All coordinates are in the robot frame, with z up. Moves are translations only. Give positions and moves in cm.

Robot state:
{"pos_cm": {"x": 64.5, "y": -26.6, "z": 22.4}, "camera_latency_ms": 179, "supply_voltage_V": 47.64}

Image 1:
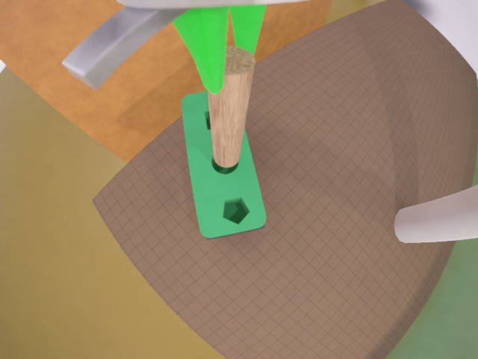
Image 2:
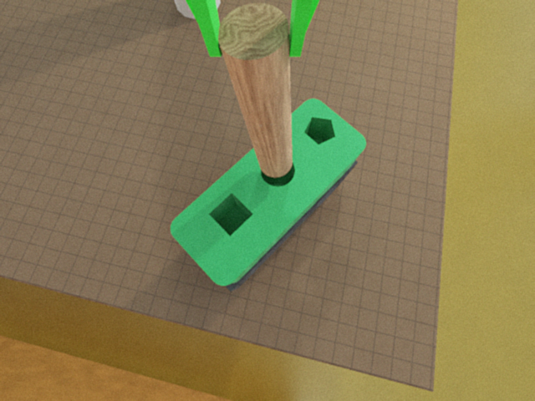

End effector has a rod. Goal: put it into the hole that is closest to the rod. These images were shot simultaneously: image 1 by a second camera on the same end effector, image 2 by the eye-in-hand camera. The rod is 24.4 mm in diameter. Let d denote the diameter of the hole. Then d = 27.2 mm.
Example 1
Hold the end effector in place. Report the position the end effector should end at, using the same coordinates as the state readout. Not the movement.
{"x": 64.5, "y": -26.6, "z": 22.4}
